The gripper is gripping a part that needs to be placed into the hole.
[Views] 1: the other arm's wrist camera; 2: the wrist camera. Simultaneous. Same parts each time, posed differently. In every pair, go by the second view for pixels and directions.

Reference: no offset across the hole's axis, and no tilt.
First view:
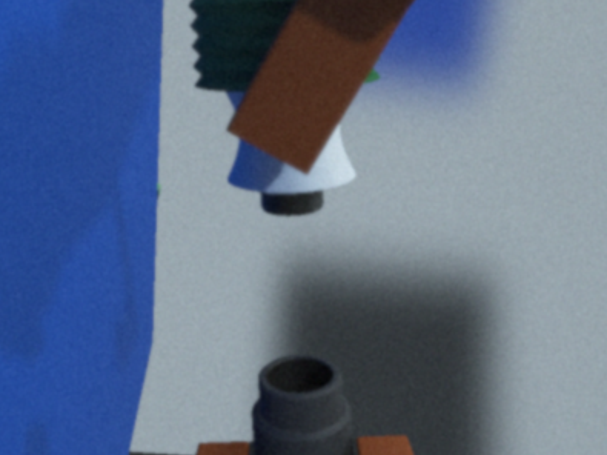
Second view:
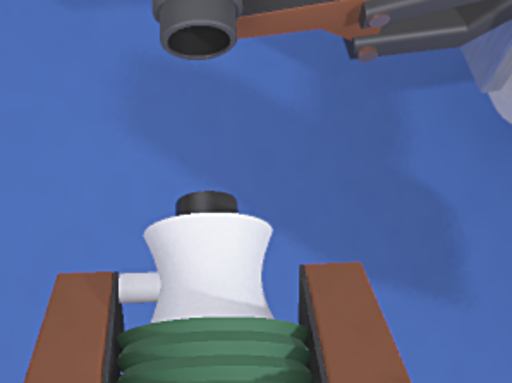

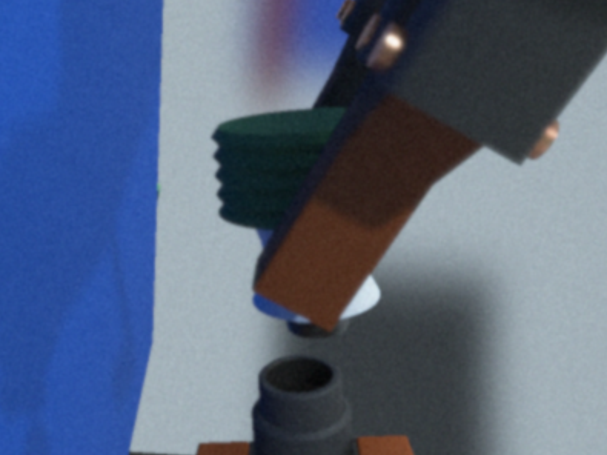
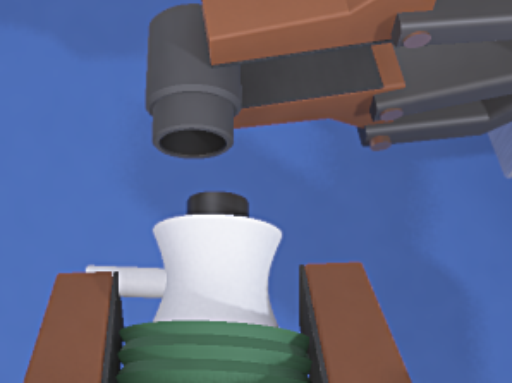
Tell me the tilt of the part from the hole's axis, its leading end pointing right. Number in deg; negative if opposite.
2
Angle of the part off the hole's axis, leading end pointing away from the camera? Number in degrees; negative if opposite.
-2
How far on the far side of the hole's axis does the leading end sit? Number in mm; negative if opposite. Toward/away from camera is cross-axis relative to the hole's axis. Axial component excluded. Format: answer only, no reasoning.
-3

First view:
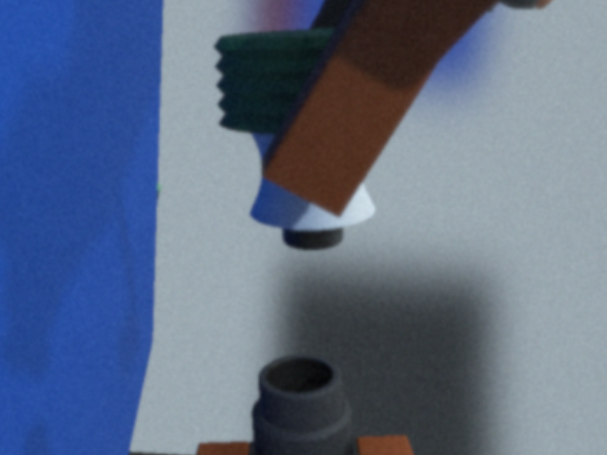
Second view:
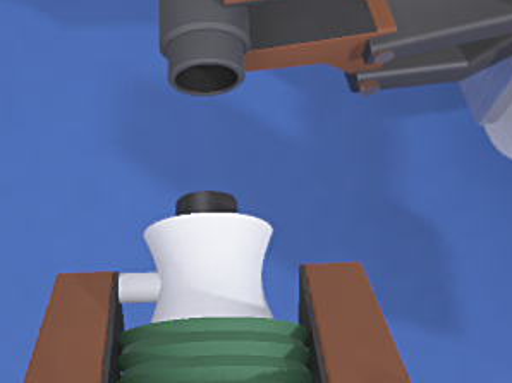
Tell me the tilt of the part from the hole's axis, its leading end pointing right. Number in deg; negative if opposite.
0
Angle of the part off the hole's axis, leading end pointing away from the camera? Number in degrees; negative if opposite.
0
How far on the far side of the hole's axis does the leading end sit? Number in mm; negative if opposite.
-3
